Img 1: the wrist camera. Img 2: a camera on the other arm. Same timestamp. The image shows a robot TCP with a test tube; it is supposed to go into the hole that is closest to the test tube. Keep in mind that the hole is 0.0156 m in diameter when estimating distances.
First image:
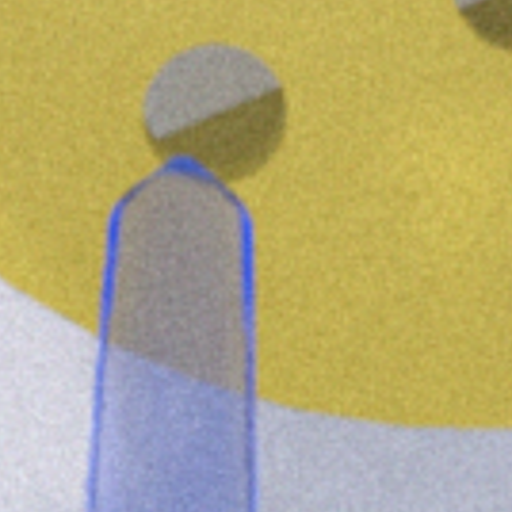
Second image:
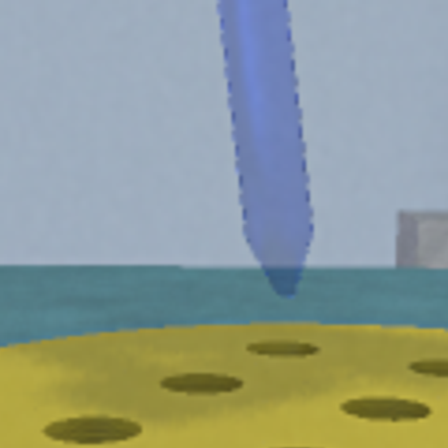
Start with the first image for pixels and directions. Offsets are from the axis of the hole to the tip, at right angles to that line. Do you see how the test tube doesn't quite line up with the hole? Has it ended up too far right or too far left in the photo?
It's ended up too far left.
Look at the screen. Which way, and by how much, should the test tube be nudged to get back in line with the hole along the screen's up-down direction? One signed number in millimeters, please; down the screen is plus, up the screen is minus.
-3 mm
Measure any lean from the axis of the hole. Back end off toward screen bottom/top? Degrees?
Toward screen bottom, 14°
